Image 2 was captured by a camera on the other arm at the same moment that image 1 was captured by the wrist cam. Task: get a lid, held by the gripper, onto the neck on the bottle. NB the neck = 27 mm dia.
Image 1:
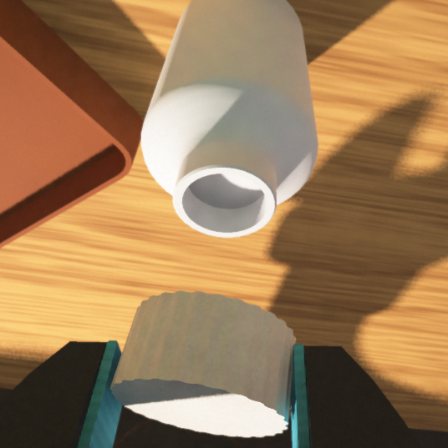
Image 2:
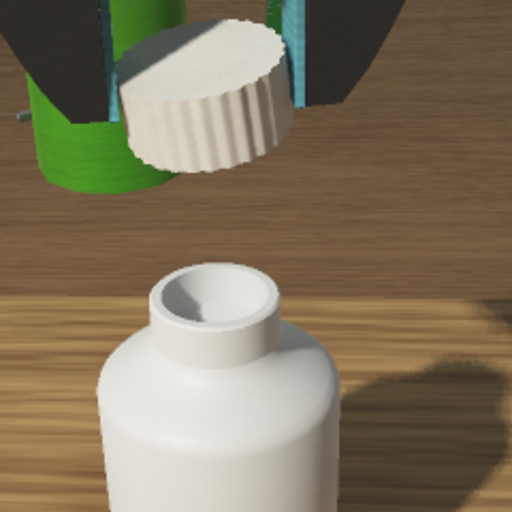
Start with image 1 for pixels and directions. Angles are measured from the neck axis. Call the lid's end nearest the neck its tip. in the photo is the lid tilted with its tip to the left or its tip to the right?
right
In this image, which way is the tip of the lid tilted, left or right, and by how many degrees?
Right, 7 degrees
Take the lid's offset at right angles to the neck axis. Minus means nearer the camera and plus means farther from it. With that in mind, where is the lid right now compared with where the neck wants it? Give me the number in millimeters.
-2 mm
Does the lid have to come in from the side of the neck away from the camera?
No
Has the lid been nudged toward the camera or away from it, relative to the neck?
Toward it
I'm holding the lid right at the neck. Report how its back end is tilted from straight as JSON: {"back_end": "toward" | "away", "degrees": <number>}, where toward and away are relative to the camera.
{"back_end": "away", "degrees": 8}
